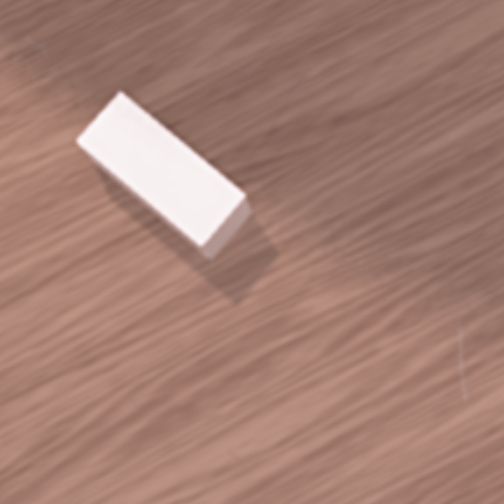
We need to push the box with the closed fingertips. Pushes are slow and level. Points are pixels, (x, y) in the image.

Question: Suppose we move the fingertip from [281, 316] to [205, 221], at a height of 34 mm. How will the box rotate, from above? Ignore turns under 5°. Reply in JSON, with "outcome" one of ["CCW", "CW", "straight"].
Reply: {"outcome": "straight"}
